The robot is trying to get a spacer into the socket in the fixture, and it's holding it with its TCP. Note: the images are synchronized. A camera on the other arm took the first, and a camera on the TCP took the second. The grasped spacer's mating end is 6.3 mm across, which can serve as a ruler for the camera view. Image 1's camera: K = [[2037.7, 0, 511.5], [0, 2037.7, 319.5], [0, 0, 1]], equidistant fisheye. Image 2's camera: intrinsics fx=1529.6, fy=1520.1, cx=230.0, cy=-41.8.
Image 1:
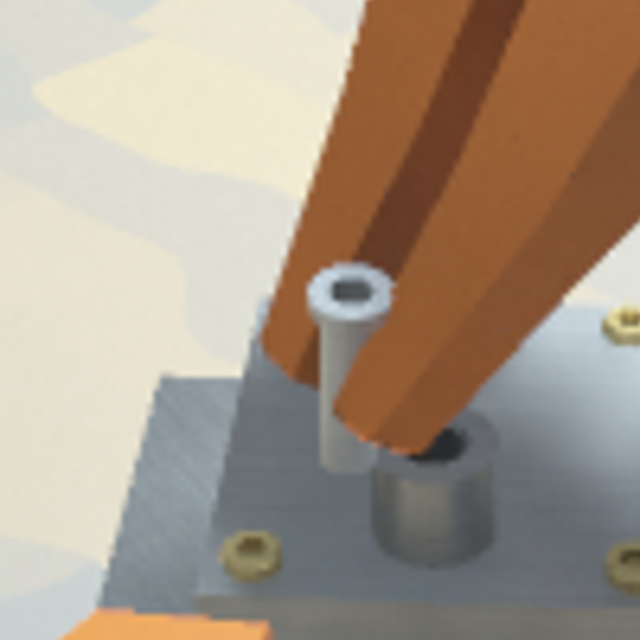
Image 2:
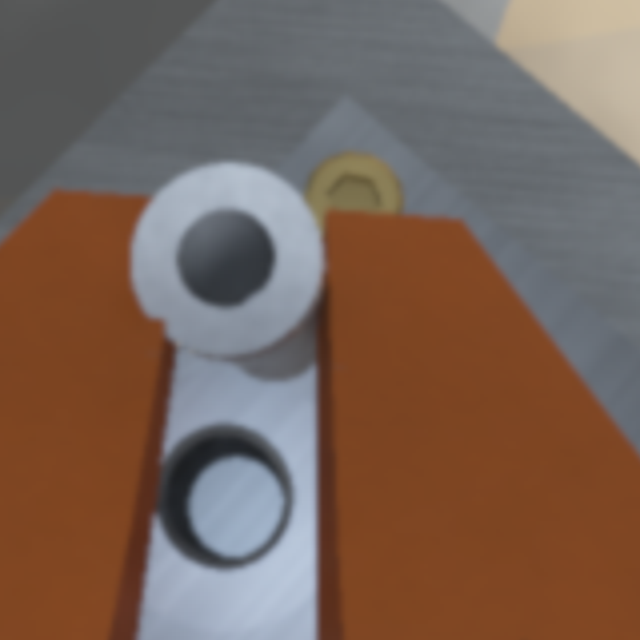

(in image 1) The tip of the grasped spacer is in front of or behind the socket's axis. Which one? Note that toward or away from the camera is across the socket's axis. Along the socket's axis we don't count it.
In front

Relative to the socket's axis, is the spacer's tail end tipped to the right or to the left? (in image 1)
Right

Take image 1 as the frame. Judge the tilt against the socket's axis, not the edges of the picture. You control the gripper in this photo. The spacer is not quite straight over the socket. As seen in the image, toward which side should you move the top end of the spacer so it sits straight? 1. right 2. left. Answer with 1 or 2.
2

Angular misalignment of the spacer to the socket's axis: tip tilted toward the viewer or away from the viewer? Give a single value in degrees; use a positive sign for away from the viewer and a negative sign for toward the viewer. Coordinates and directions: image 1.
+4

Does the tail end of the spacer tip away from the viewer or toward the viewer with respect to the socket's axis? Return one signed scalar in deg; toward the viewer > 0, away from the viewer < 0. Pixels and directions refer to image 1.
+4

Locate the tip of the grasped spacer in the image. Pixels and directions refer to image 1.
[348, 454]

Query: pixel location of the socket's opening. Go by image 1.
[433, 441]

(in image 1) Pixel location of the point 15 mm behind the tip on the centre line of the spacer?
[350, 345]

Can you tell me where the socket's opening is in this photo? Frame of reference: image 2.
[224, 495]

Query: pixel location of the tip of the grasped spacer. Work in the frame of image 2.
[274, 326]

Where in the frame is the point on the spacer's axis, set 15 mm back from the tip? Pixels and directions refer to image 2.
[244, 283]

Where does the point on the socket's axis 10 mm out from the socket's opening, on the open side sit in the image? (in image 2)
[216, 488]

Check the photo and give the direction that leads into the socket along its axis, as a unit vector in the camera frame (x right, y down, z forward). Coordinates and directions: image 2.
[0.03, 0.36, 0.93]

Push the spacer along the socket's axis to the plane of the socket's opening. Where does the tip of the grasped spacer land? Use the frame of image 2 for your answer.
[275, 329]

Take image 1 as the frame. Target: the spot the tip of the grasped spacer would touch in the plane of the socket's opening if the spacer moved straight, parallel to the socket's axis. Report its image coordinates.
[348, 463]
